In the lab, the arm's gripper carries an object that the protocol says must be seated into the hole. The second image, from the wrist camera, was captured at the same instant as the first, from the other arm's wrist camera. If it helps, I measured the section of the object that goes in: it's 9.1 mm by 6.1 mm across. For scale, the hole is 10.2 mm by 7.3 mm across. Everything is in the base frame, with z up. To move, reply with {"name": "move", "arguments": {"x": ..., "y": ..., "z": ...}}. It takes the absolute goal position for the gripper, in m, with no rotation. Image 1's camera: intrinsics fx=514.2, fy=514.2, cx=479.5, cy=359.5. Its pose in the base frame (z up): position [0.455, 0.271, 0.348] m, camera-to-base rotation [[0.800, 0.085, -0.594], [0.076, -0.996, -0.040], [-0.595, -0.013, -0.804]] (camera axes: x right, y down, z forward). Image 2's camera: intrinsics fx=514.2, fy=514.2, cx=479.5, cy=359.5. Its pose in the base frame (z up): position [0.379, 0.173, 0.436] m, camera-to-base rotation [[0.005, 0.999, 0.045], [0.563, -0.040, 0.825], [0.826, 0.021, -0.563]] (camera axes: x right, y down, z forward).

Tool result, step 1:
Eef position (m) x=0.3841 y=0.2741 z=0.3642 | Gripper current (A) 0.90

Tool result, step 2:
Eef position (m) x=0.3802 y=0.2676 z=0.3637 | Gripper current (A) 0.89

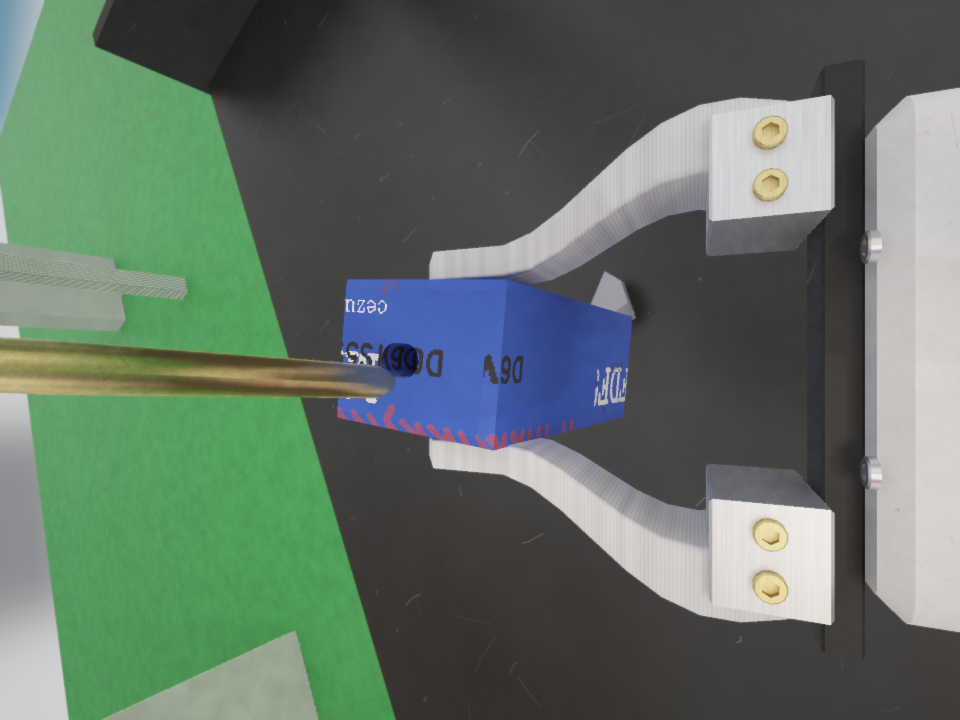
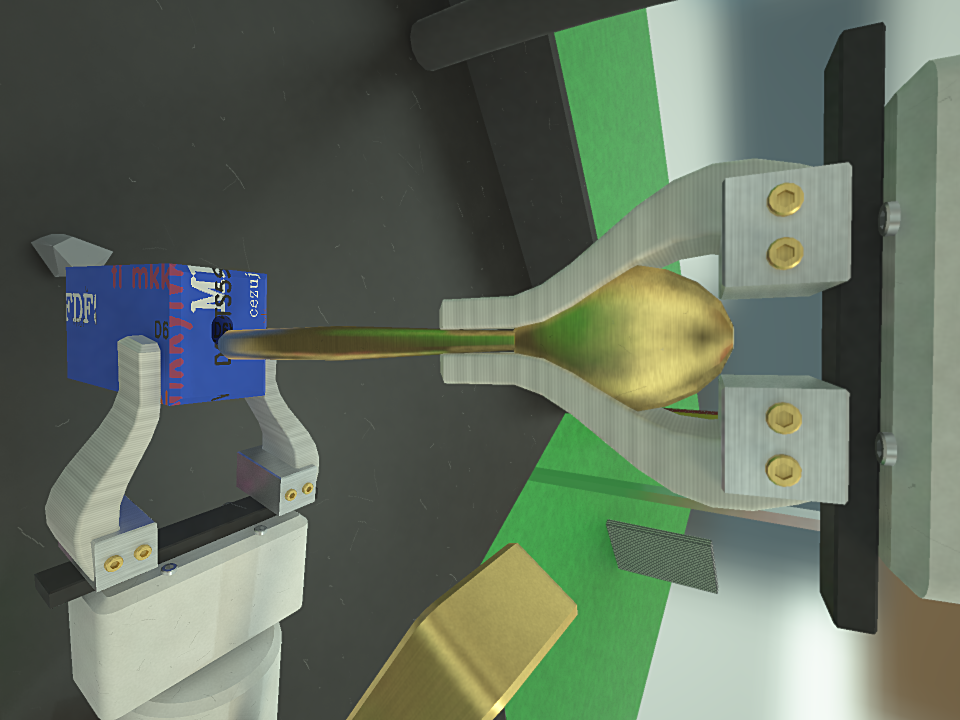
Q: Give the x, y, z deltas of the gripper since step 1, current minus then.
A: x=-0.0039 y=-0.0065 z=-0.0005
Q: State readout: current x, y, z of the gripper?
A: x=0.3802 y=0.2676 z=0.3637
